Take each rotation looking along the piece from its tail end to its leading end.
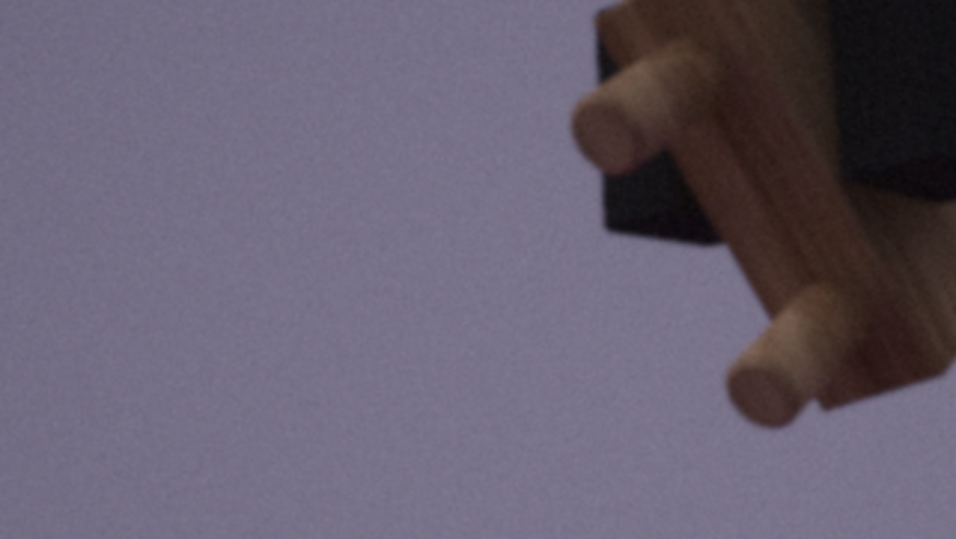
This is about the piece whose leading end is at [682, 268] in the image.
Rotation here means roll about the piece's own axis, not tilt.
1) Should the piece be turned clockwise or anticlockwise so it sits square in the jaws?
anticlockwise
